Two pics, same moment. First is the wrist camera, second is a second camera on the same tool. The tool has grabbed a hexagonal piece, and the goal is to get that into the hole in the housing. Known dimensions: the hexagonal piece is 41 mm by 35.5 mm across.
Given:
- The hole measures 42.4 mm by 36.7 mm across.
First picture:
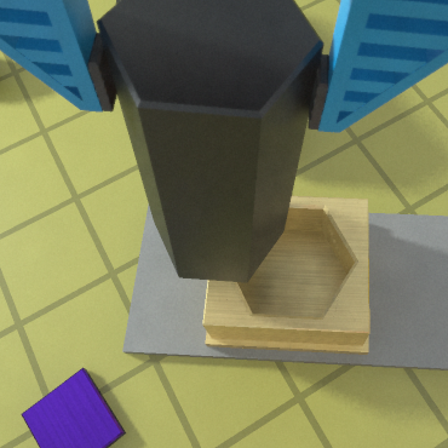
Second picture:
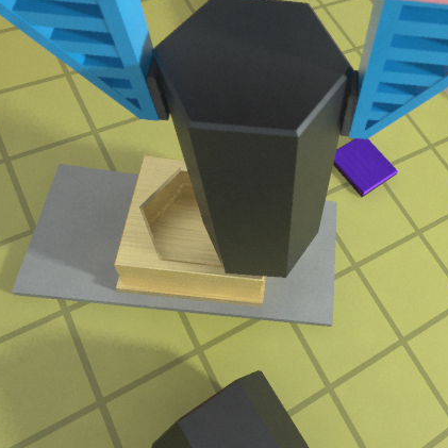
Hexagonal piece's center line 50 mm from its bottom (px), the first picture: (215, 141)
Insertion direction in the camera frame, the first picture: [0.02, 0.44, 0.90]
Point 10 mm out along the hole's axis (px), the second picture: (200, 202)

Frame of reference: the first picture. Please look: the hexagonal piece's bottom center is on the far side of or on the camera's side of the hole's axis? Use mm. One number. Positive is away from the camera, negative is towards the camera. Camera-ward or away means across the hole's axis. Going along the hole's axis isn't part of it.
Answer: +11.8

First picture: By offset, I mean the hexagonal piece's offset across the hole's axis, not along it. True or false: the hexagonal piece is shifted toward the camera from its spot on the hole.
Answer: False
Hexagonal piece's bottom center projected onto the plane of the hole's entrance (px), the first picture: (222, 237)
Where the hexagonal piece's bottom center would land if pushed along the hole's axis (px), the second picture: (259, 237)
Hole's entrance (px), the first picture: (289, 258)
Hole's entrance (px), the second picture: (200, 214)
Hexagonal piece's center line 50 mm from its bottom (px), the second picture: (257, 154)
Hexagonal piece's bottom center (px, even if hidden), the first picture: (219, 227)

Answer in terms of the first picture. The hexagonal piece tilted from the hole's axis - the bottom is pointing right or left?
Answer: Left

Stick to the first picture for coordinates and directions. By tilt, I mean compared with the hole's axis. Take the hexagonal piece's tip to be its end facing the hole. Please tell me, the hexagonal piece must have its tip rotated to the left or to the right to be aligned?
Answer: To the right.
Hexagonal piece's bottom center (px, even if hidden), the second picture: (261, 228)

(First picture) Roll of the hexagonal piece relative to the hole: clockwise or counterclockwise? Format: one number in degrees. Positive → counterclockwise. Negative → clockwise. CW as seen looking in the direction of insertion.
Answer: 0
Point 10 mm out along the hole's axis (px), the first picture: (288, 247)

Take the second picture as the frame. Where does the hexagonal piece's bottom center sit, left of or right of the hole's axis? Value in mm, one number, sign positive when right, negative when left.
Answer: +22.0
